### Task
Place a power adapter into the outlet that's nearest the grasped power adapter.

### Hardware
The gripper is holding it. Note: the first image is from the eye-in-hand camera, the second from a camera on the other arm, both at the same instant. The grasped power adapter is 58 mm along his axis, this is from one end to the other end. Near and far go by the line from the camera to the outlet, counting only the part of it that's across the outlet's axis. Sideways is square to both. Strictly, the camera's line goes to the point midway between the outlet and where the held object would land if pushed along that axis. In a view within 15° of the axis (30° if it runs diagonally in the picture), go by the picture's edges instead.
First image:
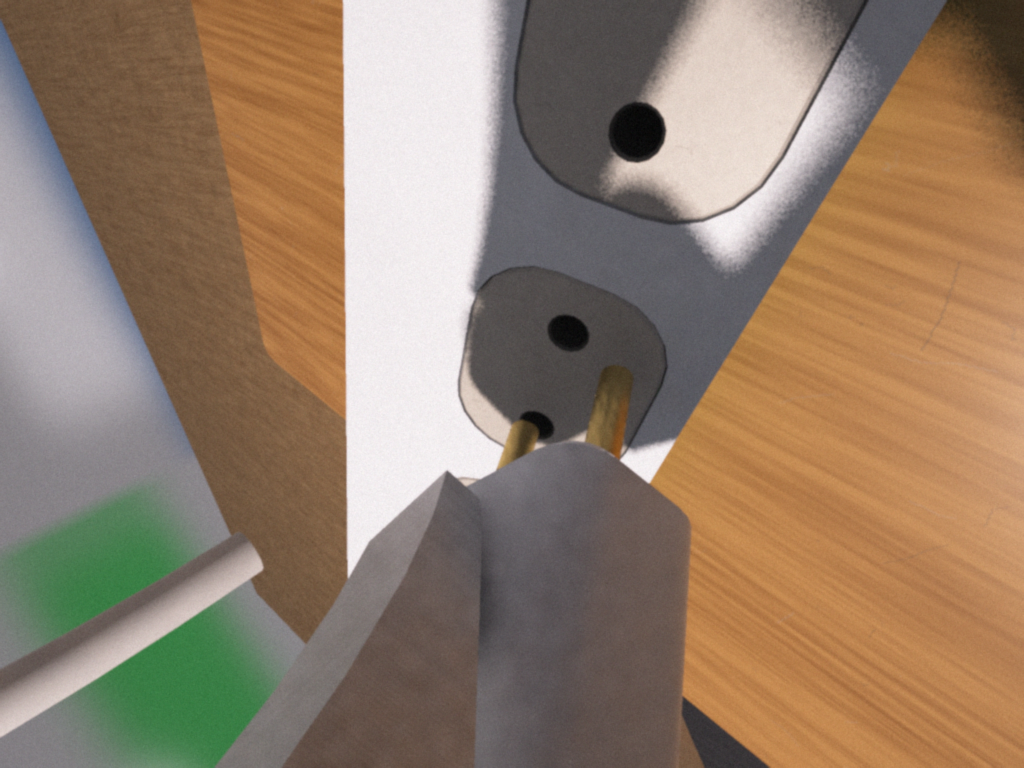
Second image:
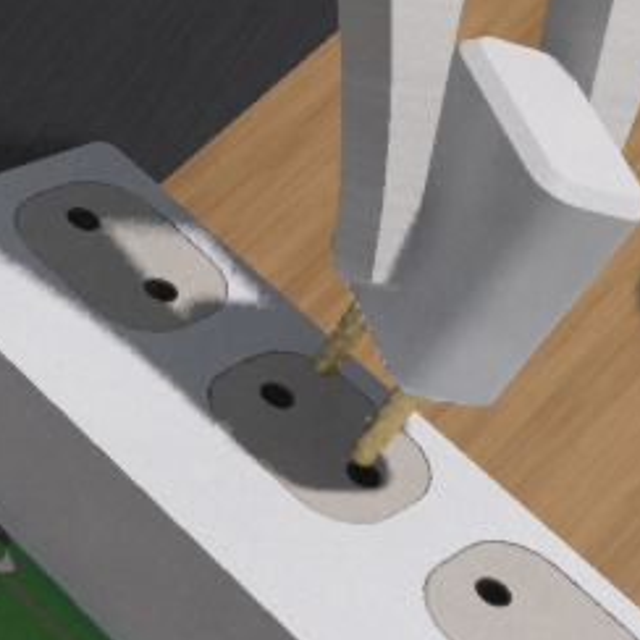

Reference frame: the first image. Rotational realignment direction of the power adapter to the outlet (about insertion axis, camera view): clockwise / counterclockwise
counterclockwise
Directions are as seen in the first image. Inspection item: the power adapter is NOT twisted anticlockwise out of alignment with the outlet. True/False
True
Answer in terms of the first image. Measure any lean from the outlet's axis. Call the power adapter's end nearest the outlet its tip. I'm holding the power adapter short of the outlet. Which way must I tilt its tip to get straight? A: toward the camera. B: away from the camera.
B
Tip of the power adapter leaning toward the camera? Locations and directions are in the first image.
Yes
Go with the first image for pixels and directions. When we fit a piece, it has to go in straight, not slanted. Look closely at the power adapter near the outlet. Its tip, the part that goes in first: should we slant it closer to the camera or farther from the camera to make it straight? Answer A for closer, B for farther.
B
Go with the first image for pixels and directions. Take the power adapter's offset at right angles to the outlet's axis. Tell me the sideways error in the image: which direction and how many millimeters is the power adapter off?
Right, 3.5 mm
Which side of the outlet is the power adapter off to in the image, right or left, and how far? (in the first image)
Right, 3.5 mm
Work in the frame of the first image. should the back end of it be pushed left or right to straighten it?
left
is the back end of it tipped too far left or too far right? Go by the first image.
right
